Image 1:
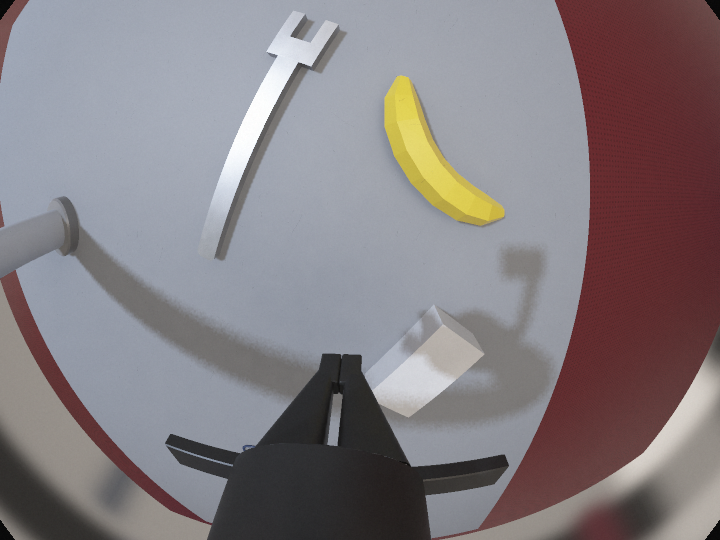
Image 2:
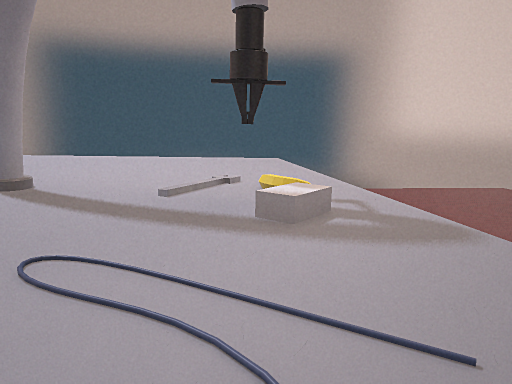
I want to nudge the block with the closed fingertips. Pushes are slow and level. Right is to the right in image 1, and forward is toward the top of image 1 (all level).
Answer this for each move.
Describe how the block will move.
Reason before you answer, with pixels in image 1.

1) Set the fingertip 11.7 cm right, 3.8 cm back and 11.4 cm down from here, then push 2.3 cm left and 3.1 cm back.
Center of mass: (421, 366)
Path: (471, 312) to (445, 339)
The line of the push goes through the center of mass.
That leaves almost no lever to turn it.
Answer: It slides along with almost no turn.
